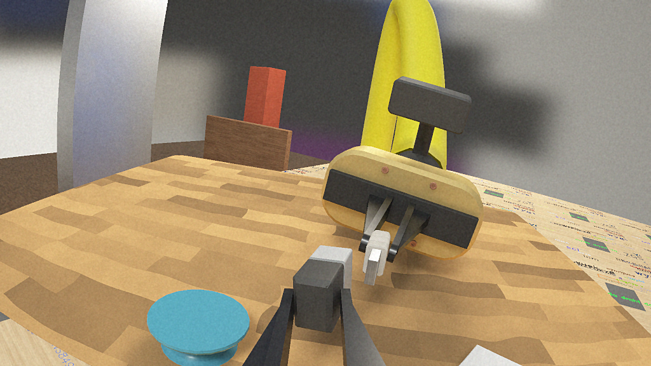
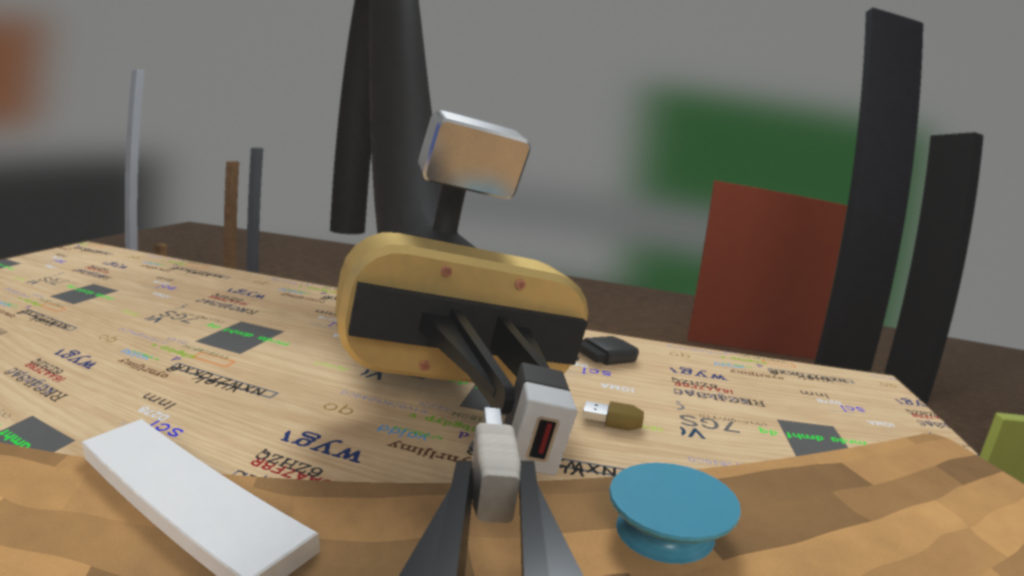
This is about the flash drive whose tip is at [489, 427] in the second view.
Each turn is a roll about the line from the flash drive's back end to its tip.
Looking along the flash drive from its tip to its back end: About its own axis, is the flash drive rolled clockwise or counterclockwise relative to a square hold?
counterclockwise
